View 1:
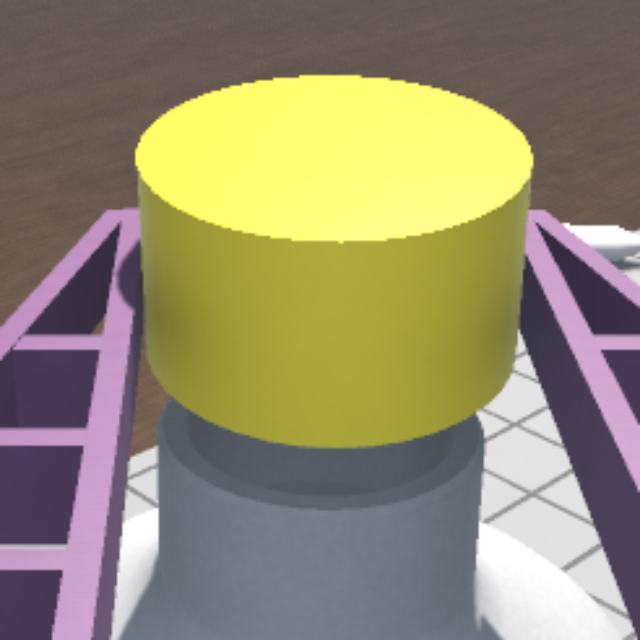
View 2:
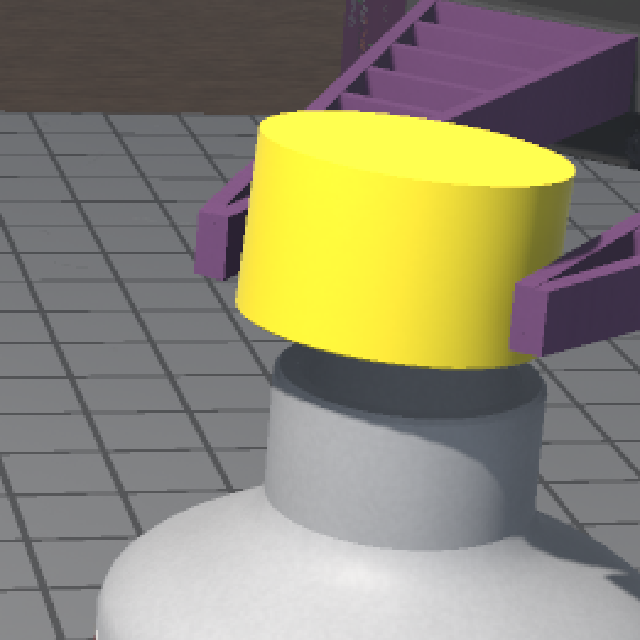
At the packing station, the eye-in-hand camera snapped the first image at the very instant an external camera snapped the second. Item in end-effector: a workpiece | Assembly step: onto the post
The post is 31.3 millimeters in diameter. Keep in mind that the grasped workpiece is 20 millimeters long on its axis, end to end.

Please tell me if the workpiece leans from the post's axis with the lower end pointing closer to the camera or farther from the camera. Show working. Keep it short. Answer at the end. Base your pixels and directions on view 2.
If it were straight, the workpiece would be seen about 71° from end-on
It's seen about 75° from end-on
Its upper end leans 75 - 71 = 4° farther from the camera, so its lower end points closer to the camera
Final answer: Closer
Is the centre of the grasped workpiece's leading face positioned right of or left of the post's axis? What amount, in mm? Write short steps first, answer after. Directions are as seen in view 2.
Lower end at [391, 323], post at [410, 371]
Gap along the axis ≈ 6.7 mm
Pushed straight on, it lands at [387, 379]
Its miss has a component of 23.2 px left
Scale that way ≈ 8.83 px/mm
Offset = 23.2 / 8.83 = 2.6 mm
Final answer: Left, 2.6 mm
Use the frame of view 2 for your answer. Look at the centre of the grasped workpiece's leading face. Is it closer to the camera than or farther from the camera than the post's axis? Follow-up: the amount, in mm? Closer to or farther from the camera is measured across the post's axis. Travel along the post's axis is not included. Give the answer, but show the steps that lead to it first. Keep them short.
View 2: lower end at [391, 323], post at [410, 371]
View 1: lower end at [329, 341], post at [320, 422]
Let g be the gap along the axis, d the offset away from view 2's camera, and s the offset to the right in view 2
s ≈ -2.6 mm
In view 2 it looks 5.2 mm out along the axis: 0.94 g + 0.34 d = 5.2
In view 1 it looks 7.8 mm out along the axis: 0.87 g - 0.43 d - 0.25 s = 7.8
Solving: g = 6.7 mm, d = -3.1 mm
Final answer: Closer, 3.1 mm
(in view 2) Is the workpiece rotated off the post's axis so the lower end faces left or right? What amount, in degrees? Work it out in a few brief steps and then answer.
Lower end at [391, 323]
20 mm back along its center line: [417, 150]
If it were straight, that would be at [406, 152]
The difference has a component of 10.2 px right
At about 9.06 px/mm, that's 10.2 / 9.06 = 1.1 mm
Its upper end leans asin(1.1 / 20) = 3° that way, so its lower end points left
Final answer: Left, 3 degrees
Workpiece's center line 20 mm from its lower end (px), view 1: [332, 153]
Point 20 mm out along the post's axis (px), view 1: [325, 230]
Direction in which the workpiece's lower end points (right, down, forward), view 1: [0.02, 0.88, 0.47]
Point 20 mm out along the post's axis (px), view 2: [426, 204]
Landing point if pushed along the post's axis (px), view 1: [327, 402]
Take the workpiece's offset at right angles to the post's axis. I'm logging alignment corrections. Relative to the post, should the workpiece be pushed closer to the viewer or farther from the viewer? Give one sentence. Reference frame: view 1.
It should be pushed closer to the viewer.
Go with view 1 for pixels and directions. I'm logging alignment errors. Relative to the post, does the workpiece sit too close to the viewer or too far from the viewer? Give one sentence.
It sits too far from the viewer.
